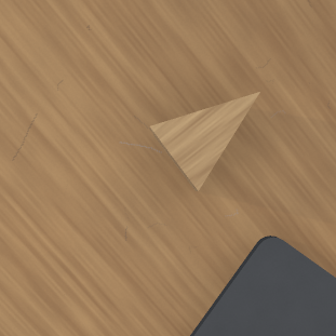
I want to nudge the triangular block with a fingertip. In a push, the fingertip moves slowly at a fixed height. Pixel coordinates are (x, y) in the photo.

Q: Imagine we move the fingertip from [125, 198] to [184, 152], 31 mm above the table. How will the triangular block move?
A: It slides along with almost no turn.

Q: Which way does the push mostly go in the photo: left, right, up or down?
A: right
